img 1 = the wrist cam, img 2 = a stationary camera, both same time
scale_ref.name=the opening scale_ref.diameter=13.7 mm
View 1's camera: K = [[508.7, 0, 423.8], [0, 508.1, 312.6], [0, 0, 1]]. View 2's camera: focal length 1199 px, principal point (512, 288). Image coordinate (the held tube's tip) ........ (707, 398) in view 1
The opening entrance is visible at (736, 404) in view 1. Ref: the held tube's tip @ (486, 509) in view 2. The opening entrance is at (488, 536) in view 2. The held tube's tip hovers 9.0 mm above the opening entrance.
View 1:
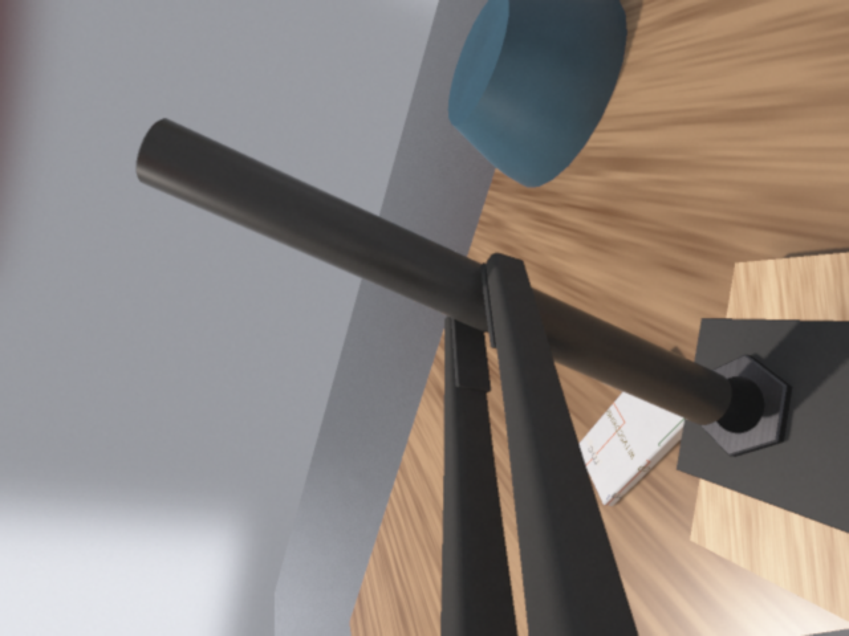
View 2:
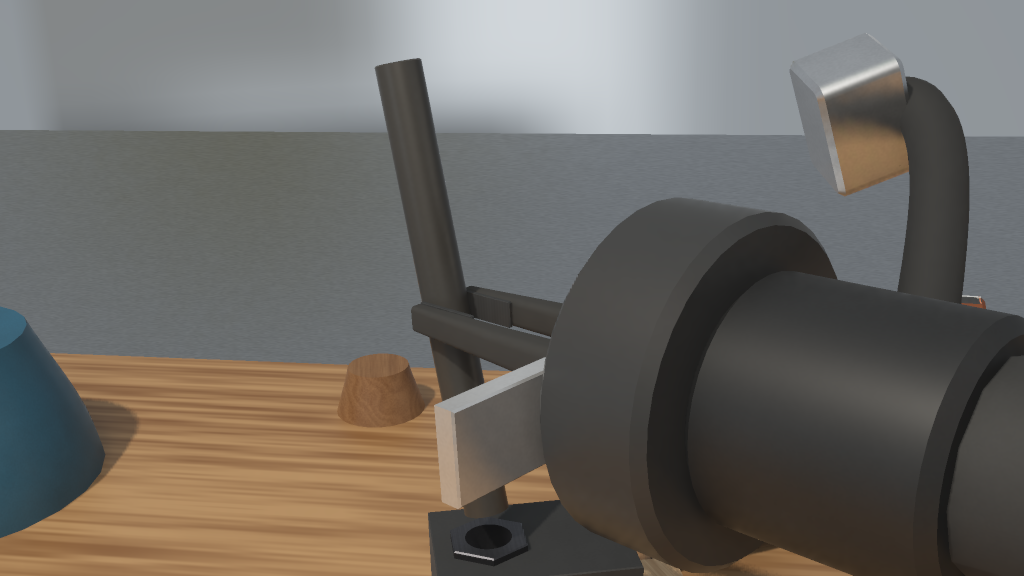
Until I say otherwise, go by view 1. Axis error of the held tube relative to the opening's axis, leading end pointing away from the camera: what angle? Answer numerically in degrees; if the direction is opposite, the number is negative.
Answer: -8
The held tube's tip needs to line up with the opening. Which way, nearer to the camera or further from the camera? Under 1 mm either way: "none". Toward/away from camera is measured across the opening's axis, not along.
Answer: none
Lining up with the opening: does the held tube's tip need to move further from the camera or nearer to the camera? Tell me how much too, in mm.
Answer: 0 mm
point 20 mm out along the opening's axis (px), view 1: (672, 391)
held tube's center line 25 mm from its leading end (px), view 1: (618, 358)
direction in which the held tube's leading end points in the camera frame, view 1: [0.90, 0.39, 0.19]
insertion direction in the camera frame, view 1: [0.92, 0.21, 0.33]
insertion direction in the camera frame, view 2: [0.03, 0.94, 0.33]
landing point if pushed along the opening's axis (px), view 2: (487, 536)
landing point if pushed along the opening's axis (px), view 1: (735, 404)
